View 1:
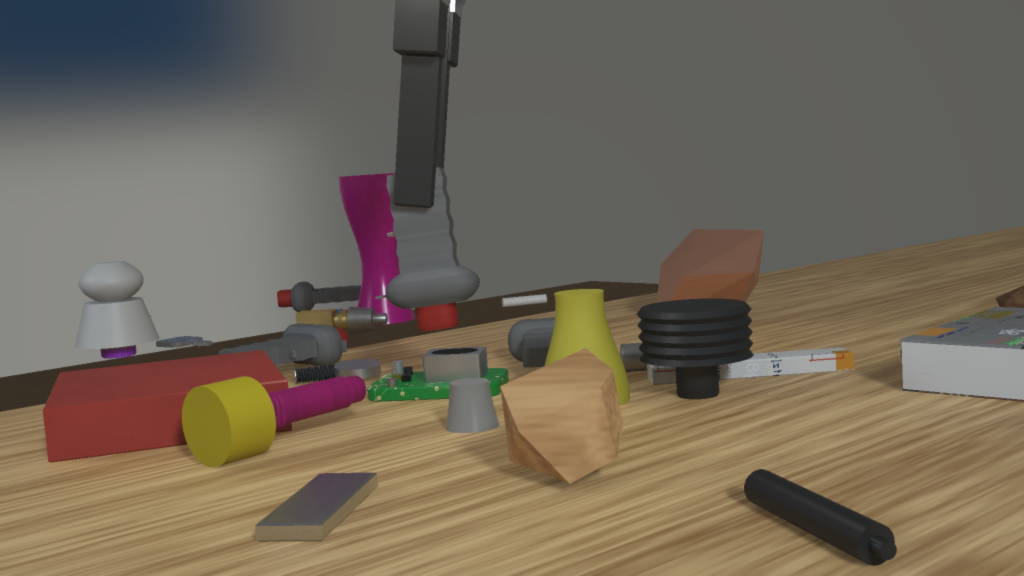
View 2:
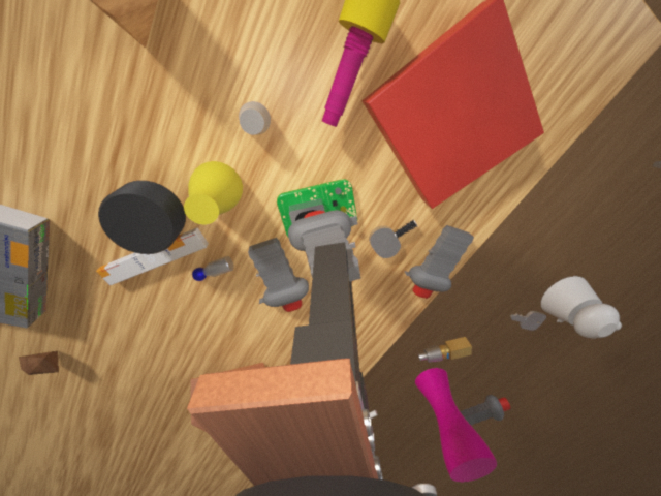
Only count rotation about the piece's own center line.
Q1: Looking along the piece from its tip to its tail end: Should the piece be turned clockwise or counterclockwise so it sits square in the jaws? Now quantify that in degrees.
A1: 0.0°
